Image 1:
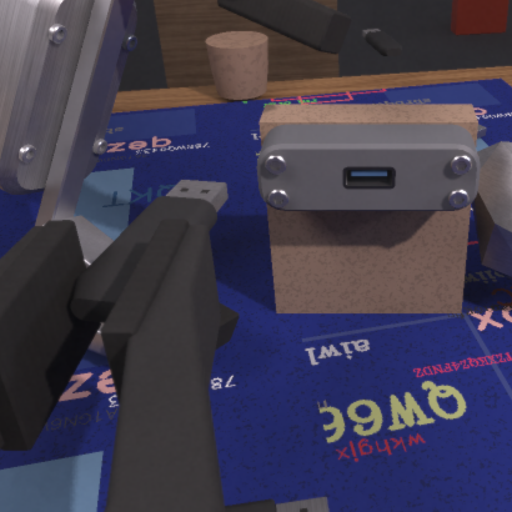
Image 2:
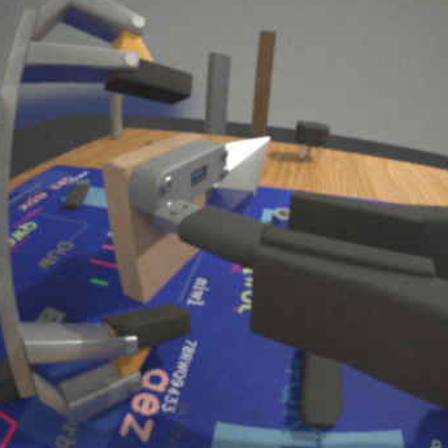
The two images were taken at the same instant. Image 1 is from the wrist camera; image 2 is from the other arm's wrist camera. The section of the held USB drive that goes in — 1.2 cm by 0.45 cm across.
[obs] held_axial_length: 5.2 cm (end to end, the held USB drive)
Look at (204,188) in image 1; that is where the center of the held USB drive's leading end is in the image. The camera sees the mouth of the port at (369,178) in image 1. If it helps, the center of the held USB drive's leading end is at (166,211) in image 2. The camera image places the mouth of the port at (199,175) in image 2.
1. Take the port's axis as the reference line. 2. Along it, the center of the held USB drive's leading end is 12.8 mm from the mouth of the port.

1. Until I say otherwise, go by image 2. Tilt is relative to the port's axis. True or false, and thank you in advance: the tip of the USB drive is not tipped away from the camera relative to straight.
False
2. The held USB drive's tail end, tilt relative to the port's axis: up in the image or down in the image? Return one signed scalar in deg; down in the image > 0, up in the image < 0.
3
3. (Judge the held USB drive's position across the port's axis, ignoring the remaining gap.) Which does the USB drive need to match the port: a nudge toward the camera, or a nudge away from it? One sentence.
It needs a nudge away from the camera.
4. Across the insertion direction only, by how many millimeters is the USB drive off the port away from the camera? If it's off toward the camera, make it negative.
-38 mm
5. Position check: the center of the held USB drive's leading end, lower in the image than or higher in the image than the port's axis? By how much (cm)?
Lower, 1.6 cm
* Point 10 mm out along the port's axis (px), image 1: (369,195)
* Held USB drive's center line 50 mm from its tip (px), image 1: (103,304)
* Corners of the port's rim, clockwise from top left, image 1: (345,169), (392,169), (392,186), (346,186)
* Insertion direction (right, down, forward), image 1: [0.01, -0.52, 0.86]
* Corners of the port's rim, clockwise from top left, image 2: (191,174), (206,166), (206,176), (191,185)
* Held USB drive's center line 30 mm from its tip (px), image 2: (248,241)
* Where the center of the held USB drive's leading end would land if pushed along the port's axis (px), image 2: (136,202)
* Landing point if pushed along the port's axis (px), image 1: (215,166)
